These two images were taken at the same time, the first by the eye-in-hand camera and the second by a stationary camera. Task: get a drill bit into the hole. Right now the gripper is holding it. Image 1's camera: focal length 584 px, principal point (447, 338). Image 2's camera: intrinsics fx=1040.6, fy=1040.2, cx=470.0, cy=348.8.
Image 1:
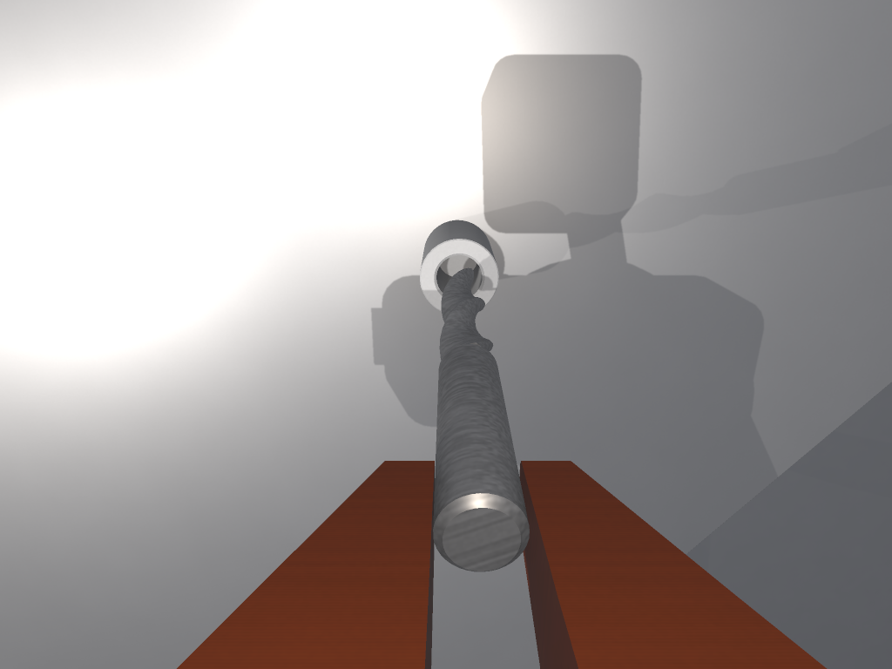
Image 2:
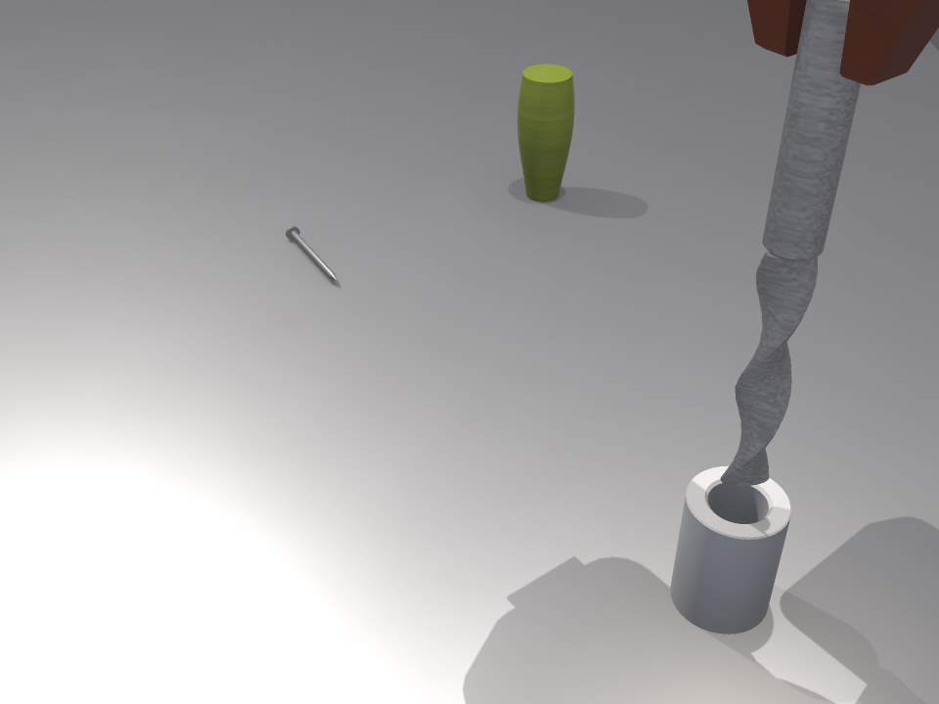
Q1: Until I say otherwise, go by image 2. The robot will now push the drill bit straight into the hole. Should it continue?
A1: Yes. It's lined up and straight, so guide it straight in.
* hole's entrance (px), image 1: (459, 278)
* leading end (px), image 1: (461, 285)
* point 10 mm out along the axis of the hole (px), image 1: (459, 286)
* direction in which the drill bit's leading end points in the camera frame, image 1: [0.00, -0.36, 0.93]
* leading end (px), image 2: (744, 478)
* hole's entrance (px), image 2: (738, 500)
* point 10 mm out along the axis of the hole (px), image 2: (744, 471)
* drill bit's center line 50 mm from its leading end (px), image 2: (777, 316)
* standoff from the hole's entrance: 8 mm
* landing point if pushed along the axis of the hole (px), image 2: (739, 501)
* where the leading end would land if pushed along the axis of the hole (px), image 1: (460, 278)
